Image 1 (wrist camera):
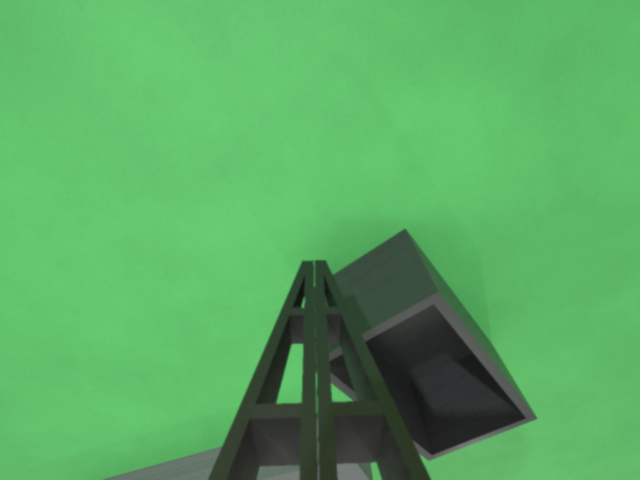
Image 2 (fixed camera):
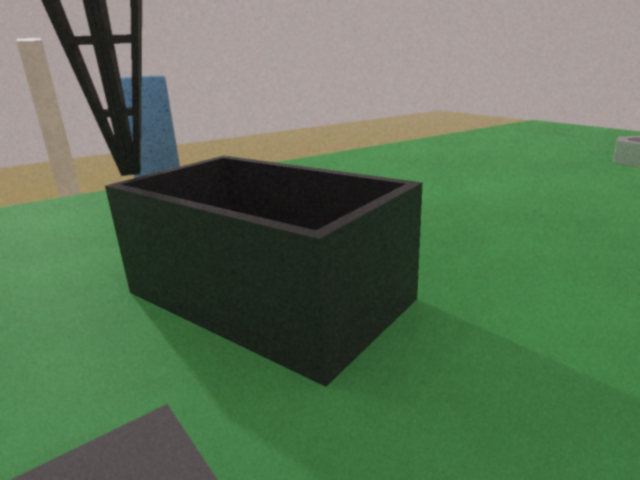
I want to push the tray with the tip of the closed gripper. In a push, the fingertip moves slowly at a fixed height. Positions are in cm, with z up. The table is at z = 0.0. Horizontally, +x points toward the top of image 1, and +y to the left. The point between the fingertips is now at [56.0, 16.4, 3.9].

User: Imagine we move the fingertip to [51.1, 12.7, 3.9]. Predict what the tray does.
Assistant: It slides along with almost no turn.

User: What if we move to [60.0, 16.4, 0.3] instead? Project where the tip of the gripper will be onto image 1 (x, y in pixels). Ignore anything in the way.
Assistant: [314, 123]
